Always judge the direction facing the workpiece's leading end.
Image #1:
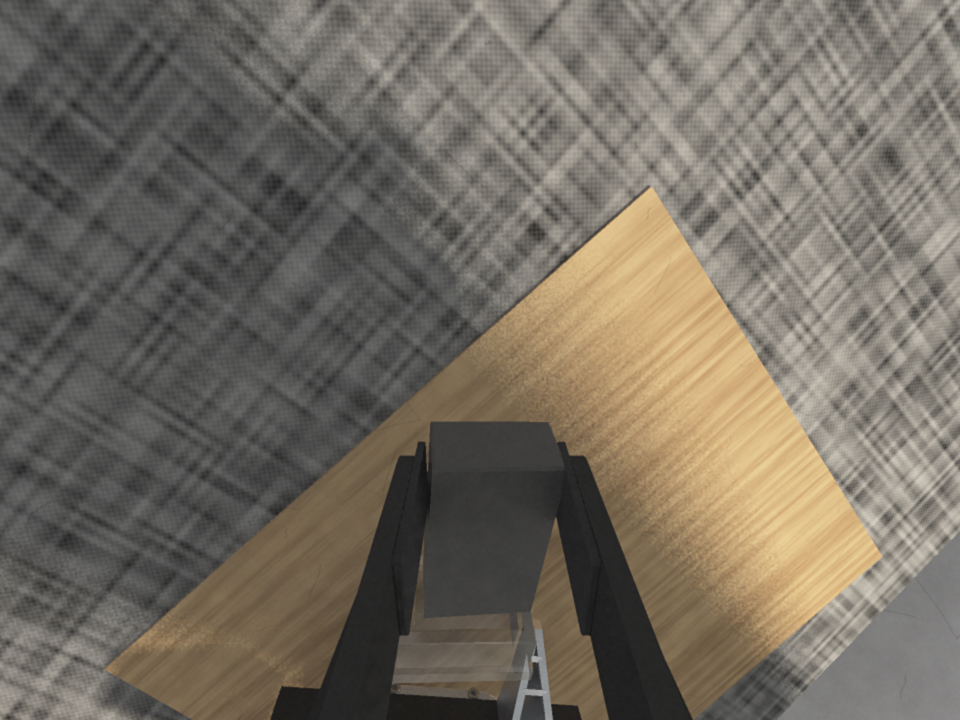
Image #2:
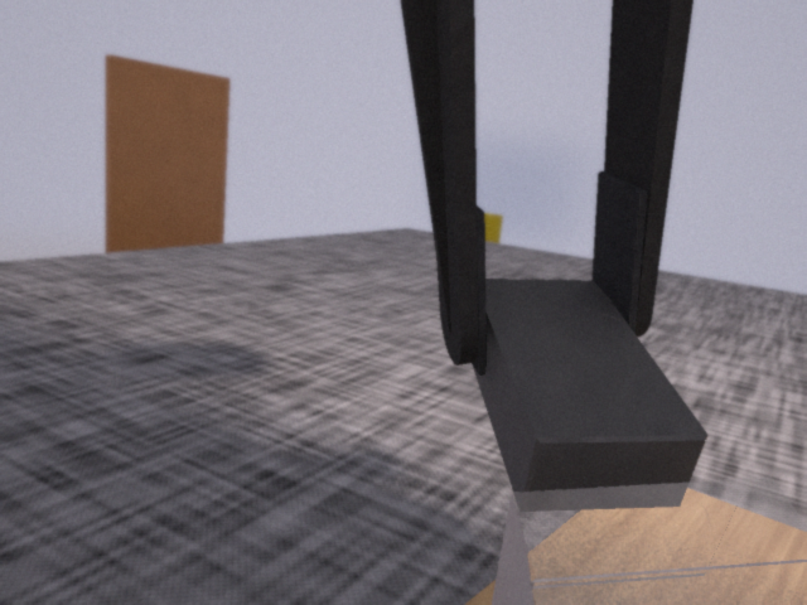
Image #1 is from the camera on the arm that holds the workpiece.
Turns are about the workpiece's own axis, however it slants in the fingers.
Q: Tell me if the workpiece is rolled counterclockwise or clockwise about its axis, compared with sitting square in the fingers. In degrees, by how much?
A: Clockwise, 7 degrees
